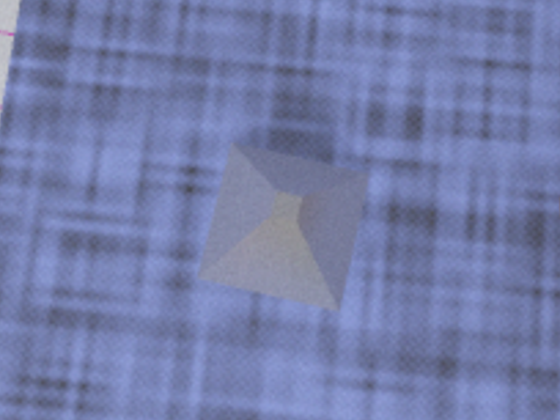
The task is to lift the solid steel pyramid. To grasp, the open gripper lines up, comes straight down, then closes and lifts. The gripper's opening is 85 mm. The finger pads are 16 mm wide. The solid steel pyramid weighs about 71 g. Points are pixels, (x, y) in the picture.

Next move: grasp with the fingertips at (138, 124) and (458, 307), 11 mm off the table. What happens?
It slips out of the fingers as they lift.
